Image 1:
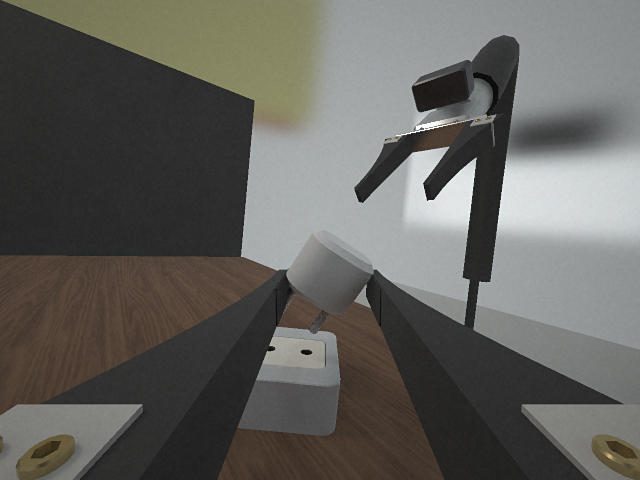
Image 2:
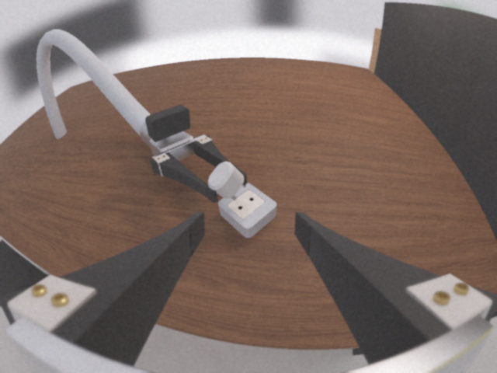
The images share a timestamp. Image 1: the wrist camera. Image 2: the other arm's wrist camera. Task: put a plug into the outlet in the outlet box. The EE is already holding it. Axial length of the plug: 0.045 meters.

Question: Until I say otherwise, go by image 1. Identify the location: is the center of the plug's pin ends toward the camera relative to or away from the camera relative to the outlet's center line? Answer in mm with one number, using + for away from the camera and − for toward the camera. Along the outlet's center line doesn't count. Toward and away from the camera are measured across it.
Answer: -6
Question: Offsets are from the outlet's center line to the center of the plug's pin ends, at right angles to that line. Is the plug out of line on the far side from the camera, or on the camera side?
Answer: On the camera side, 6 mm.
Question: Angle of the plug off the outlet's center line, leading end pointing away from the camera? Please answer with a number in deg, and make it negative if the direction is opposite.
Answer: +11
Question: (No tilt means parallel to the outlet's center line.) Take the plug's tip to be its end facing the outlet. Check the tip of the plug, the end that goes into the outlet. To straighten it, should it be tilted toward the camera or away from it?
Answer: Toward the camera
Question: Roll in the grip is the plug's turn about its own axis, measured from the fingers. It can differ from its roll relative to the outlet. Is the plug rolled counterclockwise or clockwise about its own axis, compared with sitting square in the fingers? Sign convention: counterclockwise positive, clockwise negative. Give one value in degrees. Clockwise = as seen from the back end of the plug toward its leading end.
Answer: -2
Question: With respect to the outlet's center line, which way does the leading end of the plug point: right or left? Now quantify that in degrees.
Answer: Left, 26 degrees
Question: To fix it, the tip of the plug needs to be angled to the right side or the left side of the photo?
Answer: It needs to be angled to the right side.
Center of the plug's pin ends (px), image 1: (295,321)
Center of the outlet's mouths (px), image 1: (288,350)
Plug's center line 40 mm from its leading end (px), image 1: (341,254)
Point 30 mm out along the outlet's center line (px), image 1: (293,292)
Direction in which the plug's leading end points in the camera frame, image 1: [-0.54, 0.82, 0.17]
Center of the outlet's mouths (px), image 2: (246,203)
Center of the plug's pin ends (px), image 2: (239,192)
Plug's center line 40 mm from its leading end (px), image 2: (221,176)
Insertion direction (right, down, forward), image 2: [0.04, 0.70, 0.72]
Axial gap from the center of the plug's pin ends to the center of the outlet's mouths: 18 mm
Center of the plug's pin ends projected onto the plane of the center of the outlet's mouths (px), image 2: (240,202)
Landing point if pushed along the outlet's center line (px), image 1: (292,356)
